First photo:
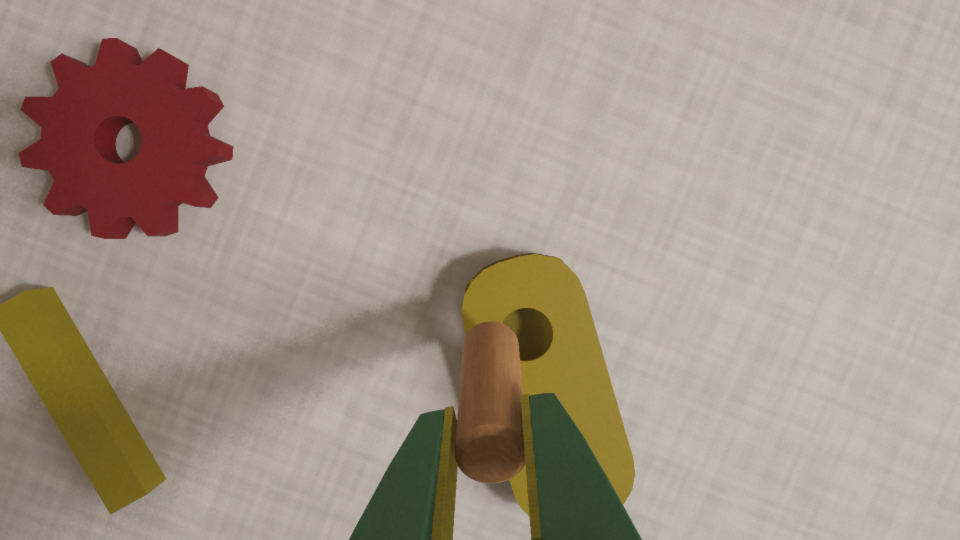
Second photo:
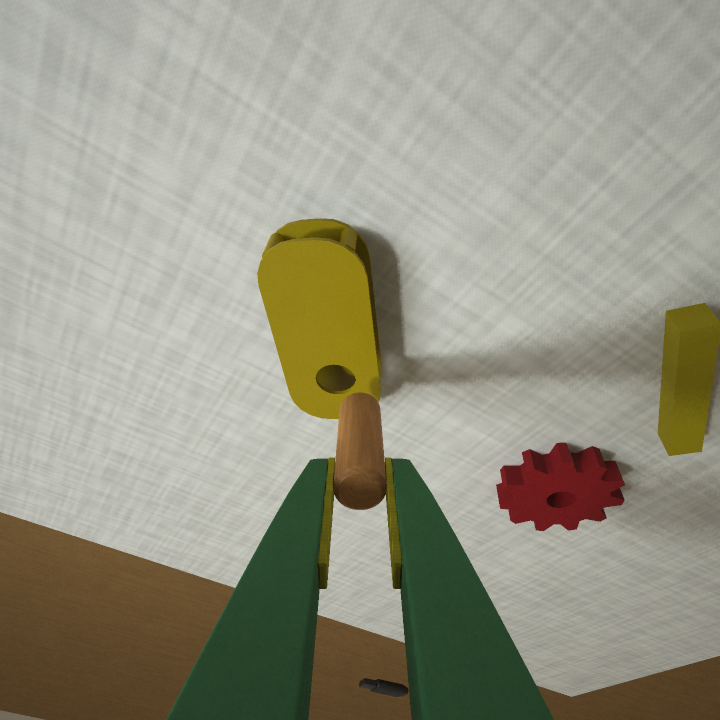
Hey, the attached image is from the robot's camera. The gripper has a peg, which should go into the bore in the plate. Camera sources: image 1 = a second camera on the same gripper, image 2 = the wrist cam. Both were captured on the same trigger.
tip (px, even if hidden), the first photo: (490, 343)
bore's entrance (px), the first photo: (526, 334)
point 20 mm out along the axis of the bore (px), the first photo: (531, 347)
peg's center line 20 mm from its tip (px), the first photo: (490, 386)
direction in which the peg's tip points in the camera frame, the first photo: [0.00, -0.38, 0.93]
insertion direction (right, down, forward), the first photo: [-0.01, -0.05, 1.00]
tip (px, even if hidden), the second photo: (359, 408)
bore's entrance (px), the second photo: (335, 379)
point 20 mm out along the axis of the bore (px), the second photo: (329, 421)
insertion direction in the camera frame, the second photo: [0.07, -0.65, 0.75]
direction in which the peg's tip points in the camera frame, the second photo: [0.00, -0.38, 0.93]
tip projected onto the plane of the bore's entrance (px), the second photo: (362, 383)
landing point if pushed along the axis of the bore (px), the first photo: (490, 335)
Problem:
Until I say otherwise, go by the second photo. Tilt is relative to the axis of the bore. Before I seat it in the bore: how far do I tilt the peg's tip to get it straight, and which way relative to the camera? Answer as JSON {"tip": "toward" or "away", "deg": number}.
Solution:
{"tip": "toward", "deg": 19}
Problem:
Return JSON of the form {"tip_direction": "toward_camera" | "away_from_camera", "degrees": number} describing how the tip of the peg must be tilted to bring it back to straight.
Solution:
{"tip_direction": "toward_camera", "degrees": 19}
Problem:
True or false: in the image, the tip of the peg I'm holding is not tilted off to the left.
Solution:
False
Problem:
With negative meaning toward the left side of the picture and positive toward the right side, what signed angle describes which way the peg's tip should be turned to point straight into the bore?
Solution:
+2°
